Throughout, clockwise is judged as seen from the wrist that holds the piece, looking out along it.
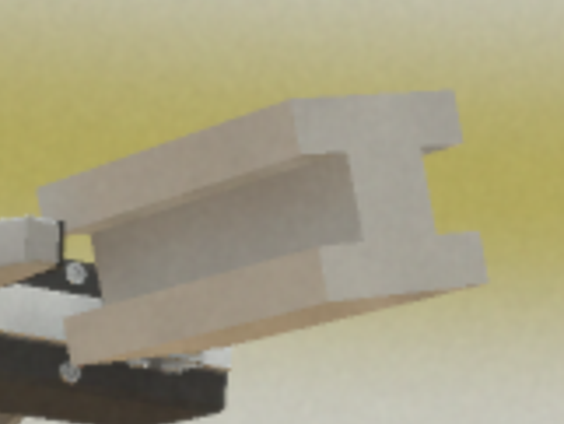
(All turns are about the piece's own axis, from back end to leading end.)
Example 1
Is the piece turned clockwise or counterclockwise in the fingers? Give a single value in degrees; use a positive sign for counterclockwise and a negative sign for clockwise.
-16
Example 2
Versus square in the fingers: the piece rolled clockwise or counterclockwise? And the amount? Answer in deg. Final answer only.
Clockwise, 16 deg
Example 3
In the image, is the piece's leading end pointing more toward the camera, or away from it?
Toward
